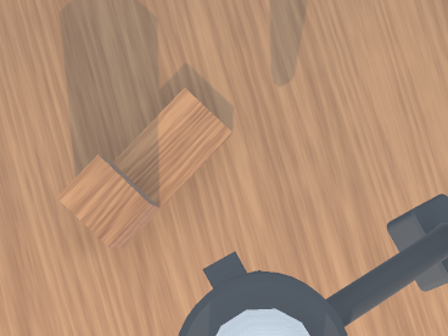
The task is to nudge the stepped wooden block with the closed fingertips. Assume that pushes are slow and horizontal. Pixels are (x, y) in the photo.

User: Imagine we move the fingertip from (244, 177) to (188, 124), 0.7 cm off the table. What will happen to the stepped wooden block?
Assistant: It slides, and turns counterclockwise by about 25° (seen from above).
